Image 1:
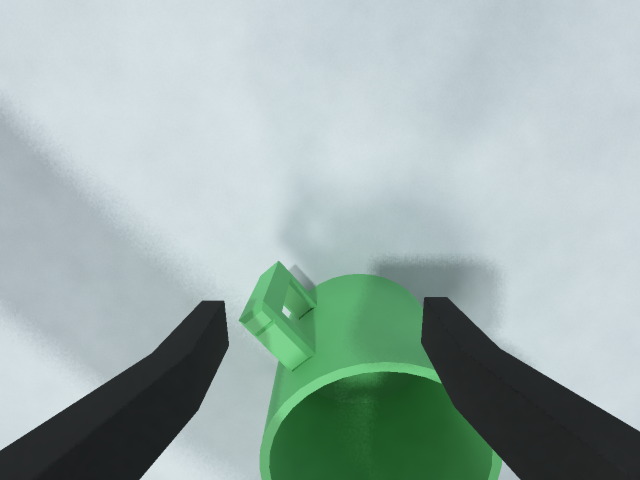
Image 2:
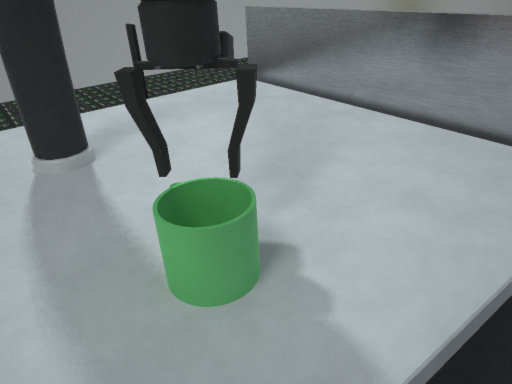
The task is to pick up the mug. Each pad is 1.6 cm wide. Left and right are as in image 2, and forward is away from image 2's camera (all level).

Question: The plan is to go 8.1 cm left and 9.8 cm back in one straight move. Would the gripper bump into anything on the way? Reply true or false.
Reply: true
